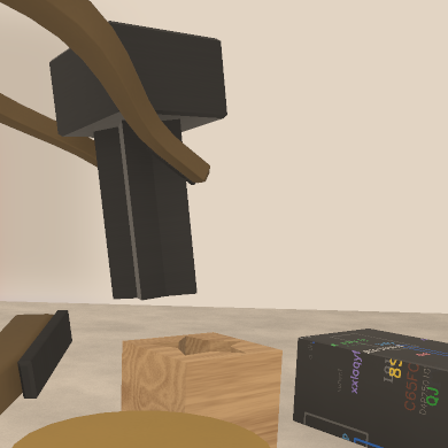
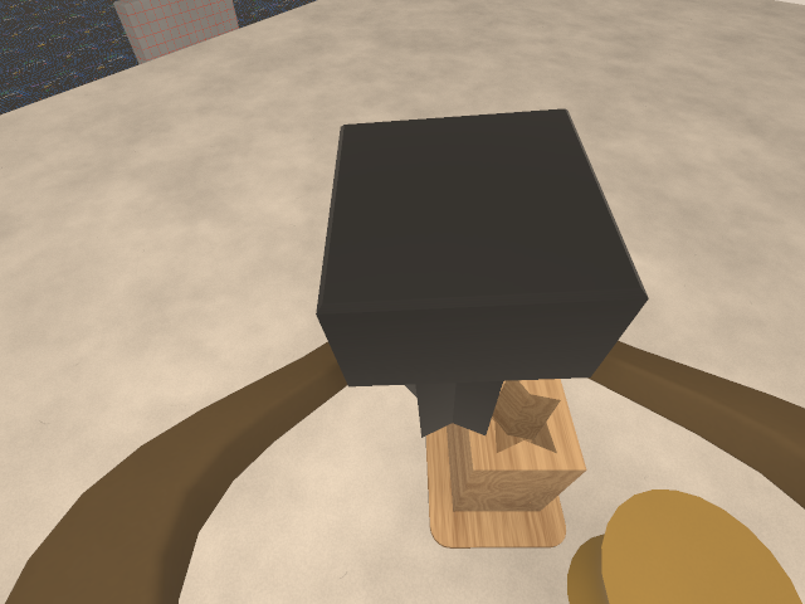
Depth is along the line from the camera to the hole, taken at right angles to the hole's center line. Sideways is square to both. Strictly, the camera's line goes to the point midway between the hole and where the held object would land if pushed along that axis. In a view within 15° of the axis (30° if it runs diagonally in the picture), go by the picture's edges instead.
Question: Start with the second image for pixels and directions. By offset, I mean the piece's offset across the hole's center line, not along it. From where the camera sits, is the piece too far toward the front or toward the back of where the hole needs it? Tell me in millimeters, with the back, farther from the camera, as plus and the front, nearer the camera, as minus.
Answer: -12 mm
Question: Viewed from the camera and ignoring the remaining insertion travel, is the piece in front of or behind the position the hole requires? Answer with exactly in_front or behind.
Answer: in_front
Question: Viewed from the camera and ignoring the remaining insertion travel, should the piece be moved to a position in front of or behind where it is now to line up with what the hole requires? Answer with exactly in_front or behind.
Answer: behind
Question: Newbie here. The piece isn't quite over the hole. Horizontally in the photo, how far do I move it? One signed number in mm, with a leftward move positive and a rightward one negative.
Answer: -23 mm
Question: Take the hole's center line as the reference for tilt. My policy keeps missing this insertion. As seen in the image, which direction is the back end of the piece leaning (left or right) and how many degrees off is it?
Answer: Left, 3 degrees
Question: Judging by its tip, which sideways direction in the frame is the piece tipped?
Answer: Right
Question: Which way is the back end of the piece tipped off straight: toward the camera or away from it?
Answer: The back end is tipped toward the camera.
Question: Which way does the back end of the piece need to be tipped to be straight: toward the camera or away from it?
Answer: The back end needs to be tipped away from the camera.
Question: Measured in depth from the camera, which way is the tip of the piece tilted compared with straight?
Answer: Away from the camera
